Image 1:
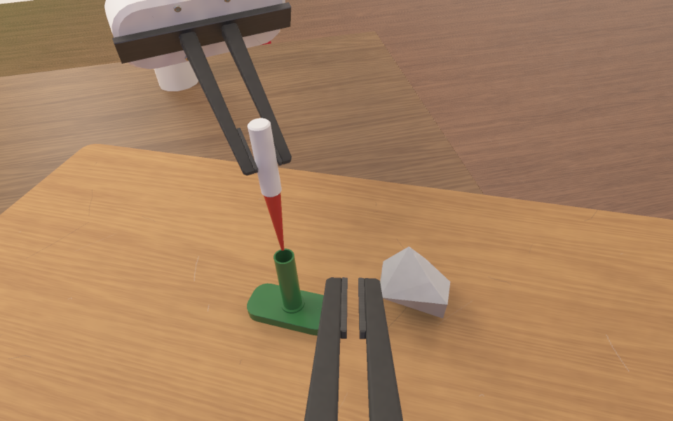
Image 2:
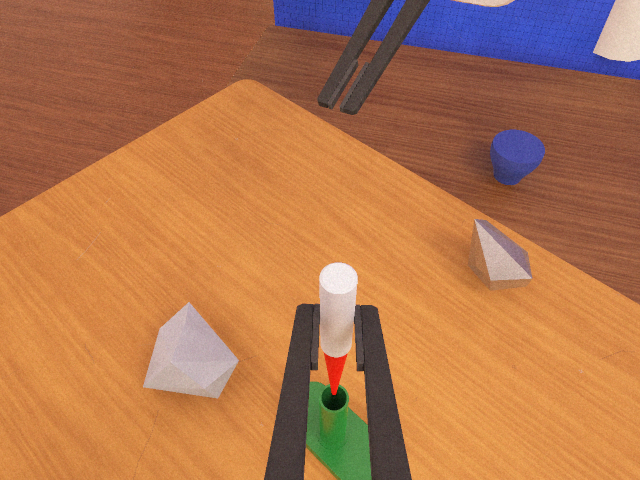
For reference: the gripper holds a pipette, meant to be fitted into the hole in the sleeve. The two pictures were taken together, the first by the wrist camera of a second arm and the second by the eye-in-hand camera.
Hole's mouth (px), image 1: x=283, y=256
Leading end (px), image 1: x=282, y=249
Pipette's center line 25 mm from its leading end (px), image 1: x=277, y=224
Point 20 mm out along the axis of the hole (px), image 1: x=280, y=236
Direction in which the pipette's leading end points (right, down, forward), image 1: [0.06, 0.75, 0.66]
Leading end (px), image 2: x=334, y=392
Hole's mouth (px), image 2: x=334, y=397
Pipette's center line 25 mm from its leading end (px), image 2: x=334, y=372
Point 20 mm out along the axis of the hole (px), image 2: x=334, y=382
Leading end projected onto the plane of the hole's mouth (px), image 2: x=333, y=398
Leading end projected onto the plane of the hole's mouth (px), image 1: x=283, y=255
